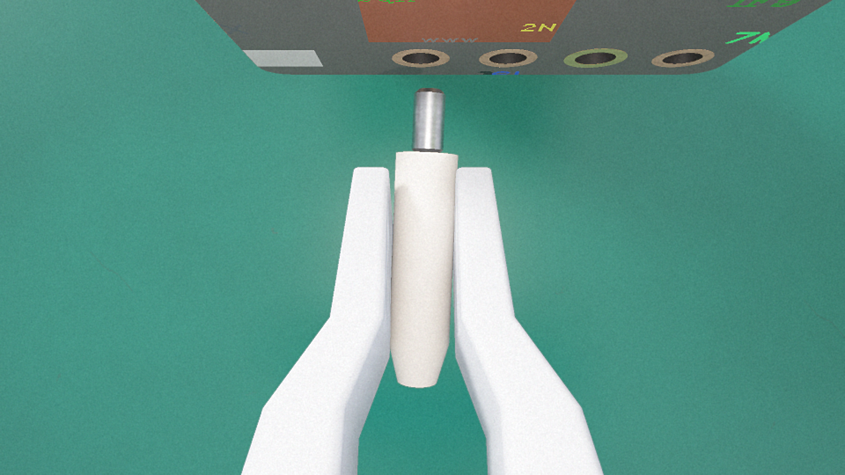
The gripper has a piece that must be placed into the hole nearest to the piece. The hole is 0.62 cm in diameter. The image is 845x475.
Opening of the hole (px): [420, 58]
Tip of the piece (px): [430, 89]
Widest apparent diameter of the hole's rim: 37 px
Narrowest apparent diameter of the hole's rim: 11 px
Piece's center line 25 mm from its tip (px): [423, 235]
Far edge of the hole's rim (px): [420, 64]
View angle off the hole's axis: 73 deg
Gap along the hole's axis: 0.004 m
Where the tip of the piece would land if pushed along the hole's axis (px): [430, 64]
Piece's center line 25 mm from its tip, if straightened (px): [430, 235]
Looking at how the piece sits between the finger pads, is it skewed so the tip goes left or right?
Right
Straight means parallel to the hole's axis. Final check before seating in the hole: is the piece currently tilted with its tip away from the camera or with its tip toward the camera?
It is tilted with its tip 4° toward the camera.
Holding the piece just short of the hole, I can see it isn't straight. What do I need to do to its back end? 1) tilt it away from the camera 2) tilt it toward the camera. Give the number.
2
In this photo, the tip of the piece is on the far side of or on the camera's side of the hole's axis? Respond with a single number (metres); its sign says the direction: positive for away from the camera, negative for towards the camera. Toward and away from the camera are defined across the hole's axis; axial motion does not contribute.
0.003
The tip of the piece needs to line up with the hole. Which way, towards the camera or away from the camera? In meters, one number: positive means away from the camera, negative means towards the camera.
-0.003
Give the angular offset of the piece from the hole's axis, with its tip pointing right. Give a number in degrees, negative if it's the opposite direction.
3
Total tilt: 5 deg
